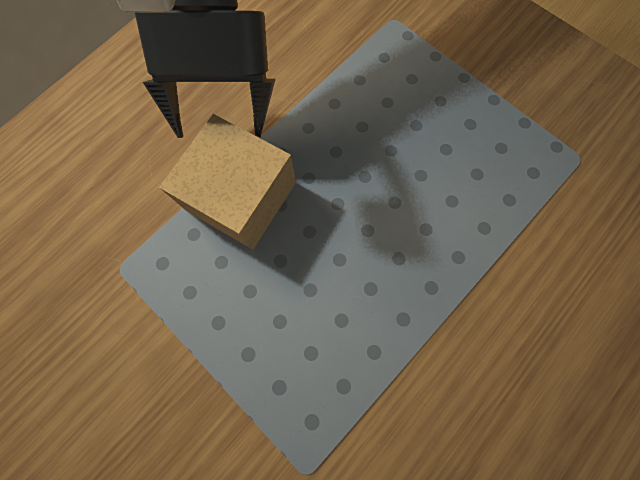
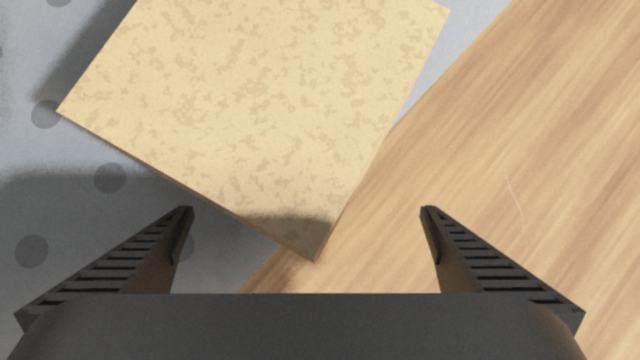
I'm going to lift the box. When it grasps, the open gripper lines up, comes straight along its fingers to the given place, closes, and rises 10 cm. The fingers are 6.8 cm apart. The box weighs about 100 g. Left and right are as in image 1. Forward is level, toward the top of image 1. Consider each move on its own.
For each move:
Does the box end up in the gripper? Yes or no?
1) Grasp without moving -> No
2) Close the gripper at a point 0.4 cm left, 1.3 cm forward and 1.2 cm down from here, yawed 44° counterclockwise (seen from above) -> No
